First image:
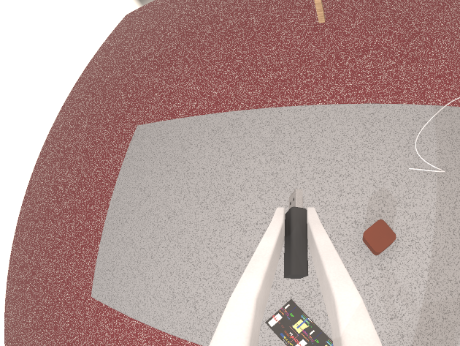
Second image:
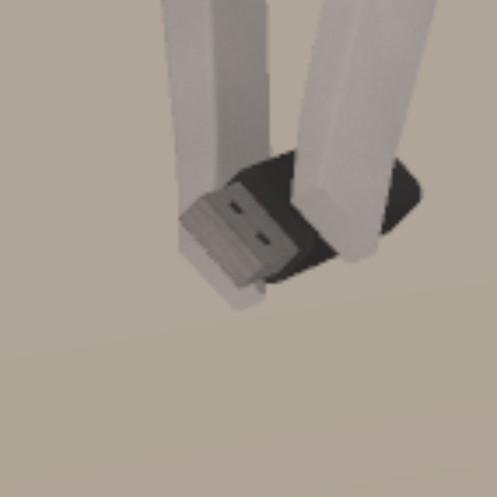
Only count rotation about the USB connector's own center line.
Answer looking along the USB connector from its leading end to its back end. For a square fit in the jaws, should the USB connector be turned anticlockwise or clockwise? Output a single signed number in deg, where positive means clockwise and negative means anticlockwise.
21
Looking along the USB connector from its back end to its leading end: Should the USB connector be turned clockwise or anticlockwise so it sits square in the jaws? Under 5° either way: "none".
Anticlockwise
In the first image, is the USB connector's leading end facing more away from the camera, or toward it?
Away
